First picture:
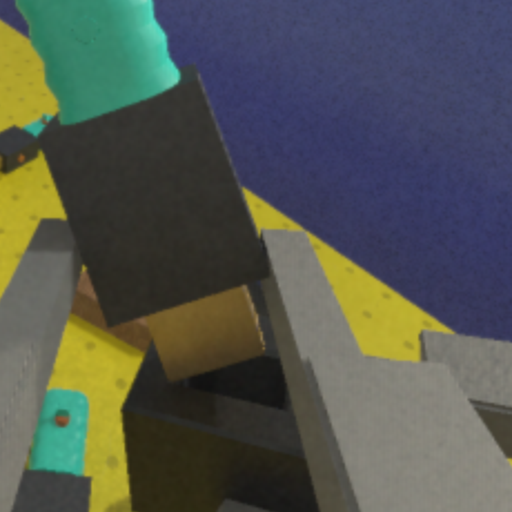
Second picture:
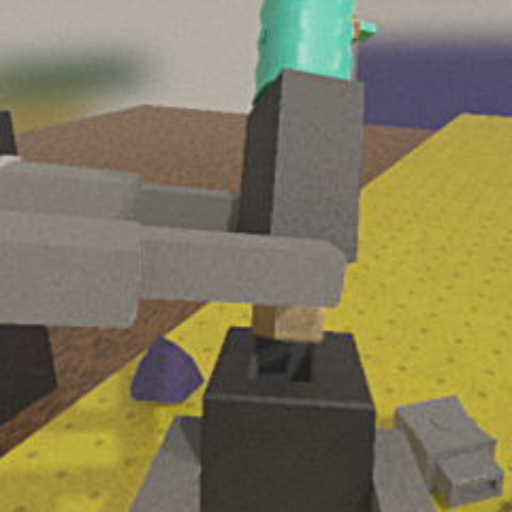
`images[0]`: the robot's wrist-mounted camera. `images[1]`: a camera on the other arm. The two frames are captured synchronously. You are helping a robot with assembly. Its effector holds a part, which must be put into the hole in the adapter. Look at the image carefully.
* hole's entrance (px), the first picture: (231, 368)
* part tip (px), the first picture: (216, 351)
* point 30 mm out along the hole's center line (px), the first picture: (222, 243)
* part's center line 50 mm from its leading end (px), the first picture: (137, 140)
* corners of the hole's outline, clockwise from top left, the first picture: (188, 335), (289, 356), (283, 406), (172, 379)
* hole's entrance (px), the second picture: (283, 357)
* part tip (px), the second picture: (283, 337)
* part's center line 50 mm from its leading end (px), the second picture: (297, 138)
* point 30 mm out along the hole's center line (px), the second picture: (287, 229)
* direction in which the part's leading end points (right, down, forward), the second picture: [-0.08, 0.97, -0.22]
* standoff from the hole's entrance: 0.4 cm
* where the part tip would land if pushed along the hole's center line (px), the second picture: (283, 351)
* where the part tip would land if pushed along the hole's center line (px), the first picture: (217, 365)

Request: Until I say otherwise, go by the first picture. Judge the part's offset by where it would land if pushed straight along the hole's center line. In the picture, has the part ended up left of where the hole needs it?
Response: Yes

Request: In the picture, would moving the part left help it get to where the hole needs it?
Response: No

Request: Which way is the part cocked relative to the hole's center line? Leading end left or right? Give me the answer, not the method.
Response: right

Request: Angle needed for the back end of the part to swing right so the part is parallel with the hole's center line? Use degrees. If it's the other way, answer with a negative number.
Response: 16

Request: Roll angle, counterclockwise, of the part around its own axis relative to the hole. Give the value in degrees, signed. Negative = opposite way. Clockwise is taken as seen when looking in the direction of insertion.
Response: 18

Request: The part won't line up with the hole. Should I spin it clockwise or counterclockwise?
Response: Spin it 18° clockwise.

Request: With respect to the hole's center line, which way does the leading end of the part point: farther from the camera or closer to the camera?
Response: closer

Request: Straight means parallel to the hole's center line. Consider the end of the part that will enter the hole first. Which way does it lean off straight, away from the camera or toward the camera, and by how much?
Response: Toward the camera, 7°

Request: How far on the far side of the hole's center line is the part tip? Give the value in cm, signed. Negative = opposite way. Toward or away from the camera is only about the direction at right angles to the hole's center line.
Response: 0.1

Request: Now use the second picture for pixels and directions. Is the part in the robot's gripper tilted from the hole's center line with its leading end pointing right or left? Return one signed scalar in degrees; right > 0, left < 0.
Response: -2

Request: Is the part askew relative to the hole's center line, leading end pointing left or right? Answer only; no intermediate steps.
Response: left
